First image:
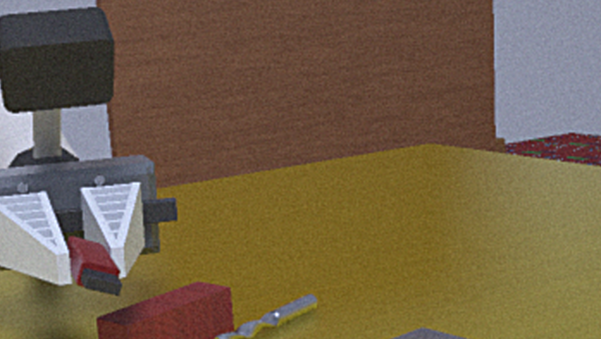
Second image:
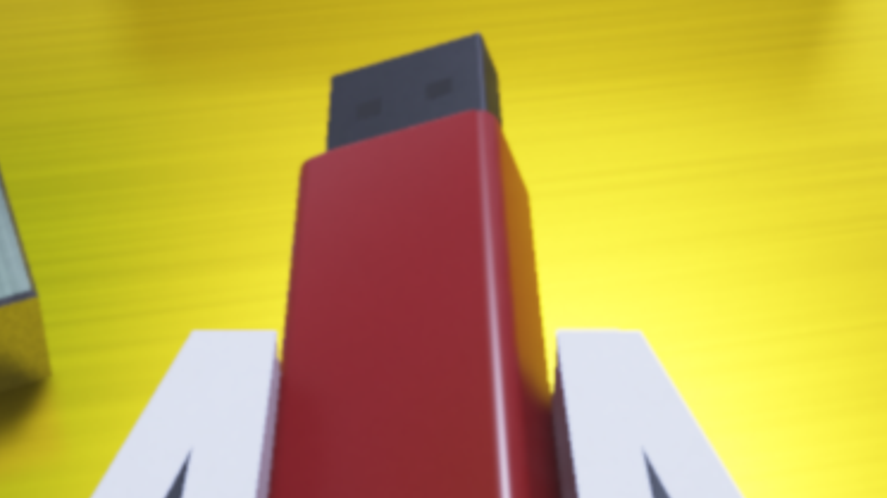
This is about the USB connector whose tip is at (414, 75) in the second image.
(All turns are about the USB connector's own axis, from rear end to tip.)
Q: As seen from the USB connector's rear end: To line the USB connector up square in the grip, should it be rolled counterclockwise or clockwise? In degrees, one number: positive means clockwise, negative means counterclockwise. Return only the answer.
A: +19.8
